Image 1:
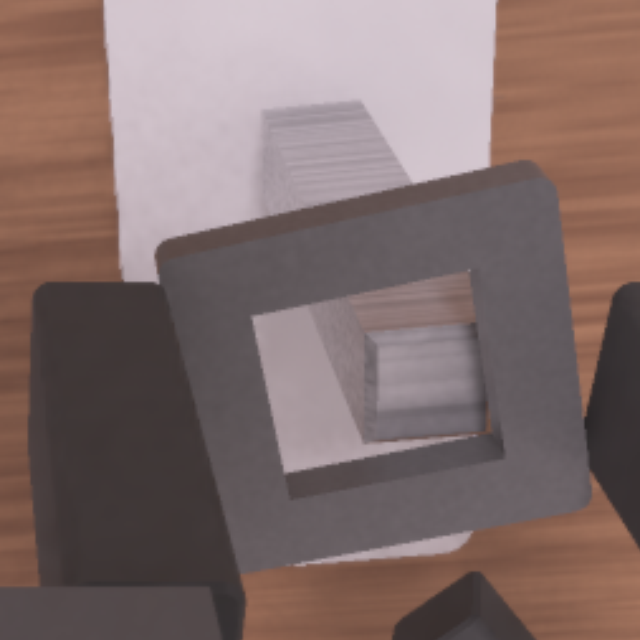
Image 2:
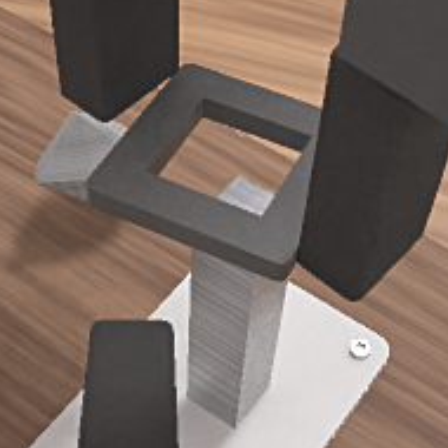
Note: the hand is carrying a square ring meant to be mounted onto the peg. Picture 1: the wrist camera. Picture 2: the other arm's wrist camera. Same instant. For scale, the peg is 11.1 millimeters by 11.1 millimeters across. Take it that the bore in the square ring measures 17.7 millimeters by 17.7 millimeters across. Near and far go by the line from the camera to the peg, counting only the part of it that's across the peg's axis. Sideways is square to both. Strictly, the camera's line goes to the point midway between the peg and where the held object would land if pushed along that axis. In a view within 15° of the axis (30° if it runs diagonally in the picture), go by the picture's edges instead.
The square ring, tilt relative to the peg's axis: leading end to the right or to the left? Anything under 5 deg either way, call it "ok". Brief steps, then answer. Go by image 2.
Leading end at (229, 173)
10 mm back along its center line: (232, 122)
If it were straight, that would be at (233, 124)
The difference has a component of 0.7 px to the left
At about 7.31 px/mm, that's 0.7 / 7.31 = 0.1 mm
Its tail end leans asin(0.1 / 10) = 1° that way, so its leading end points to the right
Answer: ok
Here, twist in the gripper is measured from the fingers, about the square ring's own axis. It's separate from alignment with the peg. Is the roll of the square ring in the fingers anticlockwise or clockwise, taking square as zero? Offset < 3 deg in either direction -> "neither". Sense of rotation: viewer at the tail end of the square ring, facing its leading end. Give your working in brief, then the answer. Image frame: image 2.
Across its leading end, its midline runs from (137, 138) to (327, 210)
Square in the fingers, that would run from (153, 123) to (313, 227)
So it's rolled about 15° anticlockwise
Answer: anticlockwise
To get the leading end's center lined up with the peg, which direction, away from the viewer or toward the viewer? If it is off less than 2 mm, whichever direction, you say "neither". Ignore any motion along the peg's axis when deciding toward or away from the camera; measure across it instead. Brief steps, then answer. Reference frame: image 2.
Image 2: leading end at (229, 173), peg at (246, 209)
Image 1: leading end at (370, 364), peg at (432, 389)
Let g be the gap along the axis, d the offset away from image 2's camera, and s the offset to the right in image 2
s ≈ -2.8 mm
In image 2 it looks 5.0 mm out along the axis: 0.65 g + 0.76 d + 0.01 s = 5.0
In image 1 it looks -3.9 mm out along the axis: 0.57 g - 0.82 d - 0.1 s = -3.9
Solving: g = 1.0 mm, d = 5.8 mm
Answer: toward
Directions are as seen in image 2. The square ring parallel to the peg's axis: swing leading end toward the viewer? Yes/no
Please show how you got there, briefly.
Leading end at (229, 173)
10 mm back along its center line: (232, 122)
If it were straight, that would be at (233, 124)
The difference has a component of 2.0 px away from the viewer
At about 5.12 px/mm, that's 2.0 / 5.12 = 0.4 mm
Its tail end leans asin(0.4 / 10) = 2° that way, so its leading end points toward the viewer
Answer: no
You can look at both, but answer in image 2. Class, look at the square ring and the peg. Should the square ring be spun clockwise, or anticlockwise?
clockwise
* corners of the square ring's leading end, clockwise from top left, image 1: (150, 240), (539, 154), (578, 481), (222, 548)
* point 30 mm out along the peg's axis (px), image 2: (261, 47)
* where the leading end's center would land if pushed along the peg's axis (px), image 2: (229, 177)
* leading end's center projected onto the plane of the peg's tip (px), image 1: (368, 358)
